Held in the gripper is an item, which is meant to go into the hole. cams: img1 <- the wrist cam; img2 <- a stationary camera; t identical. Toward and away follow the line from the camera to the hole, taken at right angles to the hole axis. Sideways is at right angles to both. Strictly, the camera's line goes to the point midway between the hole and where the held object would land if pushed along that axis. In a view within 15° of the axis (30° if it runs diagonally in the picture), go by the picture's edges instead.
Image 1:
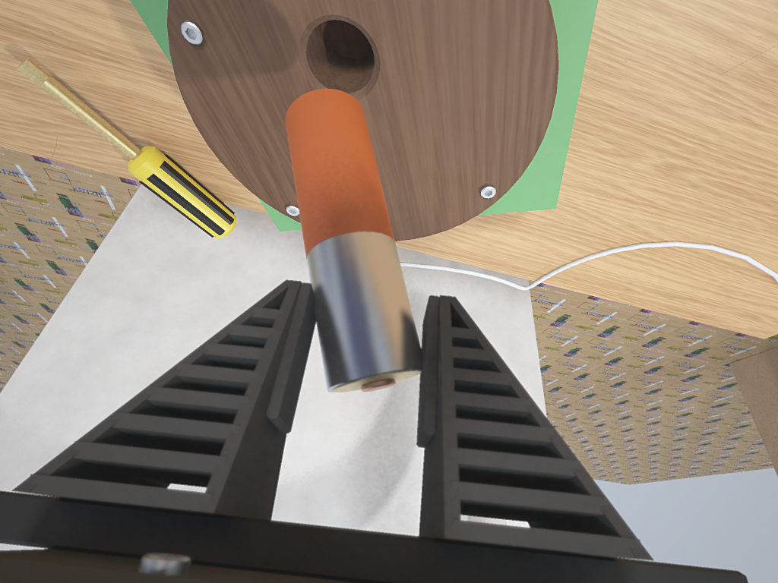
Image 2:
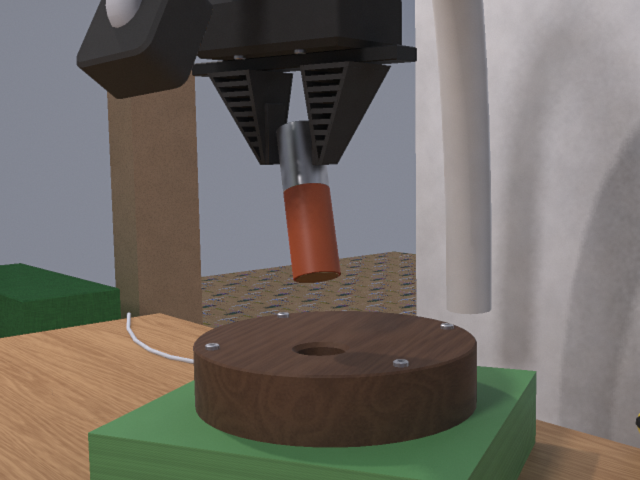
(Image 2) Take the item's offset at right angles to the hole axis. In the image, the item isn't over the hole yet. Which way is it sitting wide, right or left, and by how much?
Left, 1.2 mm
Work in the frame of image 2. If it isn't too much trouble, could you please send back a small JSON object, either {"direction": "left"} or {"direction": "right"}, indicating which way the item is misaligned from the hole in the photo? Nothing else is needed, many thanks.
{"direction": "left"}
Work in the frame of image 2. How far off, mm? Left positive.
1.2 mm
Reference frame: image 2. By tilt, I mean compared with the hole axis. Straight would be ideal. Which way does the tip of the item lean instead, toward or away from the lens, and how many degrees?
Toward the lens, 22°
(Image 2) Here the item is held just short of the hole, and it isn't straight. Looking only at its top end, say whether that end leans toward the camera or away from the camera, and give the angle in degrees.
Away from the camera, 22°
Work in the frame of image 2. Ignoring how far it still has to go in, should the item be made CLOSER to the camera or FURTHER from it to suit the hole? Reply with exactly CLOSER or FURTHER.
CLOSER
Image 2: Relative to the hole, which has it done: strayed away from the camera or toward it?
away
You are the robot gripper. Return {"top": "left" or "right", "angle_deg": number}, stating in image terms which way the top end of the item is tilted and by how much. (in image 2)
{"top": "left", "angle_deg": 6}
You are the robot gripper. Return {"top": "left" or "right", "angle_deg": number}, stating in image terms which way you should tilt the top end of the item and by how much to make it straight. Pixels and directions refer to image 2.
{"top": "right", "angle_deg": 6}
